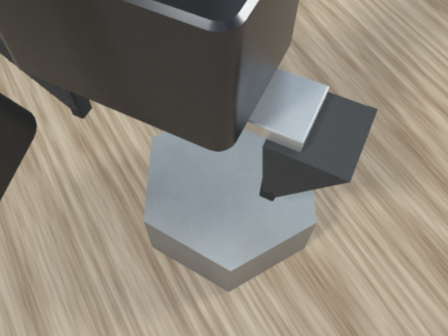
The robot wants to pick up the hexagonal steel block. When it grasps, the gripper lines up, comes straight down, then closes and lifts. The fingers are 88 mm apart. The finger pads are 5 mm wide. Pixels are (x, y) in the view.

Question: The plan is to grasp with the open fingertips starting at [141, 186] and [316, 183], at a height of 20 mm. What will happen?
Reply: It's held firmly, and lifts cleanly.
